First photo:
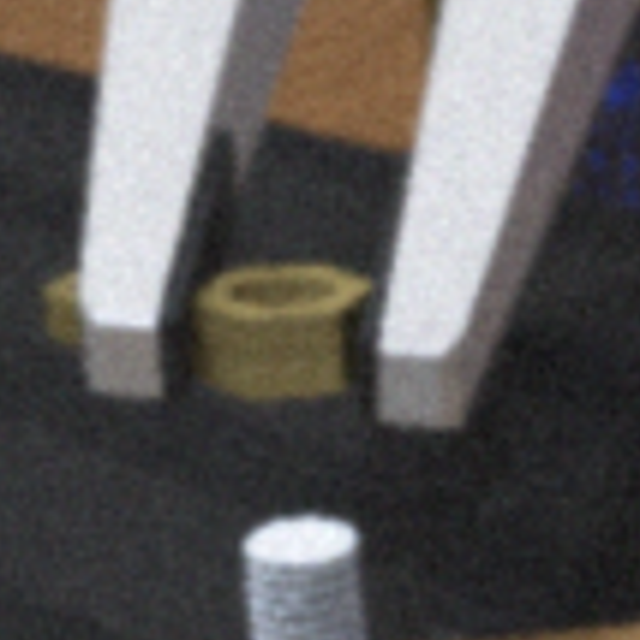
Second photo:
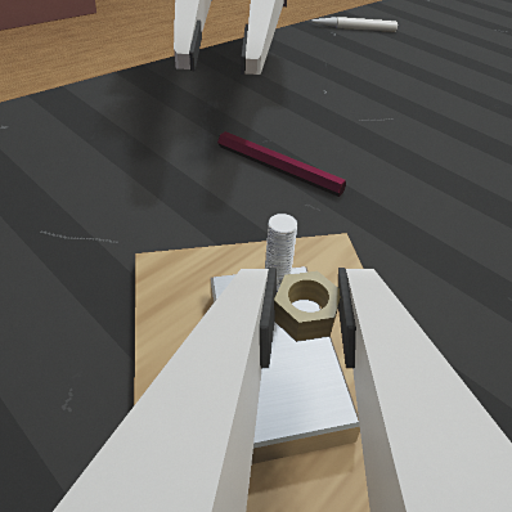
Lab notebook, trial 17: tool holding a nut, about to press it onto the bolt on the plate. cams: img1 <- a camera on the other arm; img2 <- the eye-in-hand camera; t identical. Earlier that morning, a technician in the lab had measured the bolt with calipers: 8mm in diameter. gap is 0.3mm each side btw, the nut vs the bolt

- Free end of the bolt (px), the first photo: [301, 539]
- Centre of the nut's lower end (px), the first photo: [288, 373]
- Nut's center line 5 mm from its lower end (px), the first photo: [283, 313]
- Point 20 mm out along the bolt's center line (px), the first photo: [279, 261]
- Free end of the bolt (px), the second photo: [283, 222]
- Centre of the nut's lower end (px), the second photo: [305, 315]
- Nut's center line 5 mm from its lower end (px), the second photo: [307, 300]
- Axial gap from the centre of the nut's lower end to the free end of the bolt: 1.3 mm
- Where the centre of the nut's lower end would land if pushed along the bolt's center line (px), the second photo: [304, 319]
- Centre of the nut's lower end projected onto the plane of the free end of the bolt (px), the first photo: [289, 388]
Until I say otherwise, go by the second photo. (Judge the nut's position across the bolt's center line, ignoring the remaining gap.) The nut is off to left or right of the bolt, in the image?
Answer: Right
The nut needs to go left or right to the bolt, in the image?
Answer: Left
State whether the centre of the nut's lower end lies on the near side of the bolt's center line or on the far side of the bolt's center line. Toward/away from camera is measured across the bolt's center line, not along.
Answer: Near side
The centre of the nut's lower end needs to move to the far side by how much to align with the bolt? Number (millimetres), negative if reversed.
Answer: +31.4
